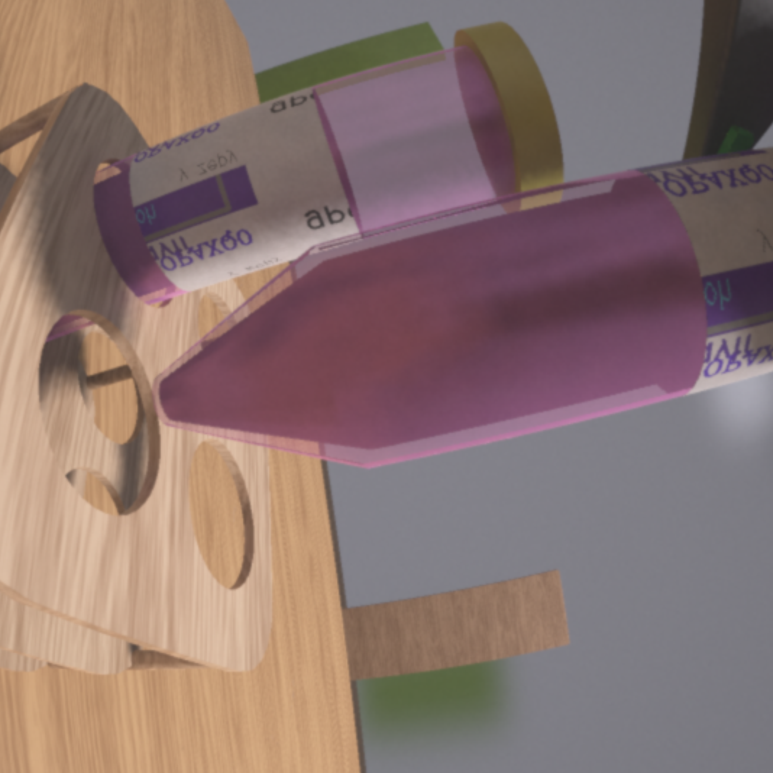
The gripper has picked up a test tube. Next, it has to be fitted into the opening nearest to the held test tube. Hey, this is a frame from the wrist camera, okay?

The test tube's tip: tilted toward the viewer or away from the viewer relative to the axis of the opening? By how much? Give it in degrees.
0°
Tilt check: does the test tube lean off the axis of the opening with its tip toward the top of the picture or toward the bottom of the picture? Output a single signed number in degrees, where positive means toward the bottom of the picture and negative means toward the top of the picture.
0
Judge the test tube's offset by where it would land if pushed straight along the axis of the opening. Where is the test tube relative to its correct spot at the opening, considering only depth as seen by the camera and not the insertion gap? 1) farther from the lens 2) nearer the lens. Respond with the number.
2
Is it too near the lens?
Yes
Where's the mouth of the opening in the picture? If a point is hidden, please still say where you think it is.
[107, 410]
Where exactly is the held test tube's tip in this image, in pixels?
[164, 401]
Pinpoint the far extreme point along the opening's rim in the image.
[154, 398]
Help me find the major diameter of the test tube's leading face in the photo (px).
51
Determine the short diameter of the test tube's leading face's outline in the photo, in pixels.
23
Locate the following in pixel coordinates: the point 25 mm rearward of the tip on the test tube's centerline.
[337, 357]
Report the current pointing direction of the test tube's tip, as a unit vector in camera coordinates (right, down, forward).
[-0.92, 0.22, 0.32]
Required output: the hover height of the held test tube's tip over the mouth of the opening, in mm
10
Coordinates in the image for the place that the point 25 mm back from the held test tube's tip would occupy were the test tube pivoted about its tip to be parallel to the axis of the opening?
[337, 357]
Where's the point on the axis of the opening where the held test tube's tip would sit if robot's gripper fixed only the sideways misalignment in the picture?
[165, 395]
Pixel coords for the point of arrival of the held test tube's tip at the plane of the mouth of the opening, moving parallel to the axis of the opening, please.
[106, 416]
